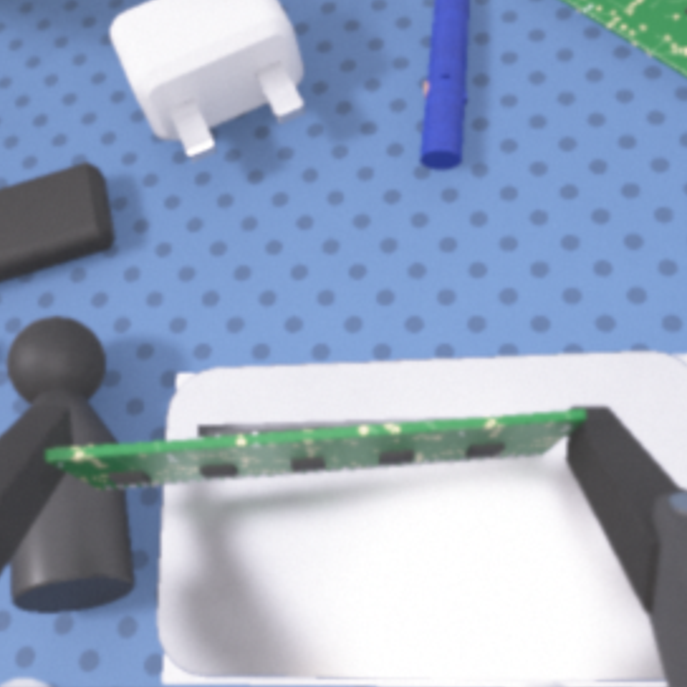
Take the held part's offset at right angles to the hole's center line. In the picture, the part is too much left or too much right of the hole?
Too much left
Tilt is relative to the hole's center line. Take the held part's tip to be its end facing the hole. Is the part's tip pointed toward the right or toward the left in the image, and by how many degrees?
Toward the left, 9°
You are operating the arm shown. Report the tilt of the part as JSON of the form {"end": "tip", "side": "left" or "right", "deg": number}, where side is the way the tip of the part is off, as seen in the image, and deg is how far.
{"end": "tip", "side": "left", "deg": 9}
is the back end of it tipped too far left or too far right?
right
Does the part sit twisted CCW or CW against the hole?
It sits twisted 4° CCW.
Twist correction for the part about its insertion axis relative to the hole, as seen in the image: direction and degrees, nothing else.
clockwise 4°
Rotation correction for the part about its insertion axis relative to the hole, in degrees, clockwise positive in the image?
+4
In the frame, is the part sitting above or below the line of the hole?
Below
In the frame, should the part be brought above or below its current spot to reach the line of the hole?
Above
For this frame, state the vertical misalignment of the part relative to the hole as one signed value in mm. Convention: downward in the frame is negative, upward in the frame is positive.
-9 mm
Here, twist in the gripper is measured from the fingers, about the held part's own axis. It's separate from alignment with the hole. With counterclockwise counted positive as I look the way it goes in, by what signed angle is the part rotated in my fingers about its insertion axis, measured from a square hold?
4°
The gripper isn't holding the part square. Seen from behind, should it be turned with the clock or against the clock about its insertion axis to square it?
It should be turned with the clock.
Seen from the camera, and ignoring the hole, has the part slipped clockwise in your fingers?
No
